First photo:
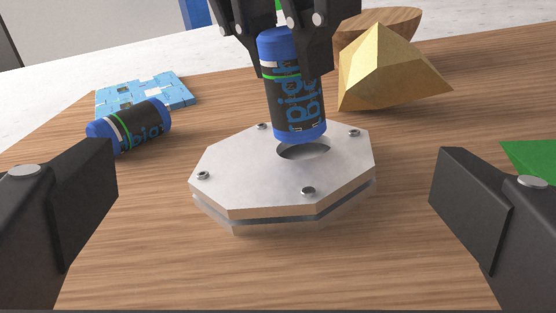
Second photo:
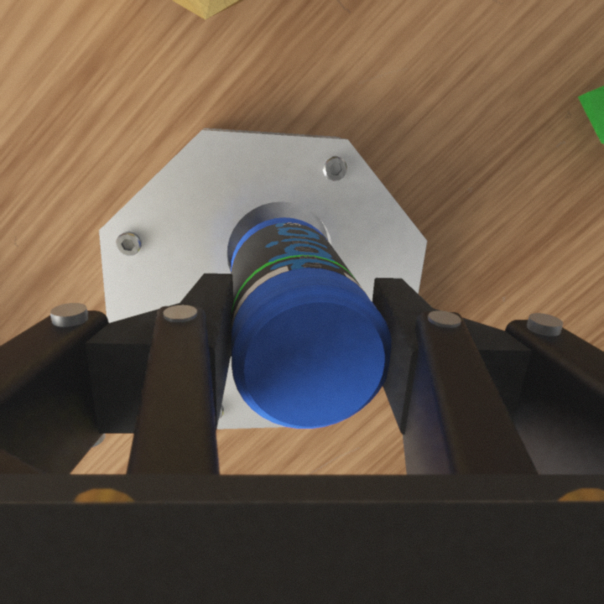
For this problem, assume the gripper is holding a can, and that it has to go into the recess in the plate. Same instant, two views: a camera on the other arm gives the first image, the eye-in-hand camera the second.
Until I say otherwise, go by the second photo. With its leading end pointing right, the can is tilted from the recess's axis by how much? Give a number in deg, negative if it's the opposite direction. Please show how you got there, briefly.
Leading end at (282, 266)
50 mm back along its center line: (314, 363)
If it were straight, that would be at (314, 363)
The difference has a component of 0.2 px left
At about 6.2 px/mm, that's 0.2 / 6.2 = 0.0 mm
Its rear end leans asin(0.0 / 50) = 0° that way
=> 0
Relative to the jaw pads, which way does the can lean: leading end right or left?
left
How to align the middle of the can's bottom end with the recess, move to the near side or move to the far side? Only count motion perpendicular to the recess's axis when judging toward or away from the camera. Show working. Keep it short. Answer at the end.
The second photo: leading end at (282, 266), recess at (280, 254)
The first photo: leading end at (300, 133), recess at (304, 146)
Let g be the gap along the axis, d the offset away from the second photo's camera, and s the offset to the right in the second photo
s ≈ -0.3 mm
In the second photo it looks 3.1 mm out along the axis: 0.3 g + 0.95 d = 3.1
In the first photo it looks 6.3 mm out along the axis: 0.9 g - 0.38 d - 0.23 s = 6.3
Solving: g = 7.3 mm, d = 1.0 mm
=> near side
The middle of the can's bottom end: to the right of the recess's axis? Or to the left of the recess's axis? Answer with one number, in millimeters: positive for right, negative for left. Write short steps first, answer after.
Leading end at (282, 266), recess at (280, 254)
Gap along the axis ≈ 7.3 mm
Pushed straight in, it lands at (280, 258)
Its miss has a component of 1.2 px left
Scale that way ≈ 3.66 px/mm
Offset = 1.2 / 3.66 = 0.3 mm
=> -0.3
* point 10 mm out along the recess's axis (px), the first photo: (301, 128)
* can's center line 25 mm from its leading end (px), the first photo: (293, 86)
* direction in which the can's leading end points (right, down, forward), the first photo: [0.17, 0.87, 0.46]
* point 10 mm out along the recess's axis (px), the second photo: (284, 266)
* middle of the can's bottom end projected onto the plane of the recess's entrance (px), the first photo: (302, 146)
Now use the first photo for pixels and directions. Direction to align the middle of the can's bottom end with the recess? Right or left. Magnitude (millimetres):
0.8 mm right
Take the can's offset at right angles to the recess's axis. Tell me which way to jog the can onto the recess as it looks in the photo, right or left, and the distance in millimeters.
Right, 0.8 millimeters
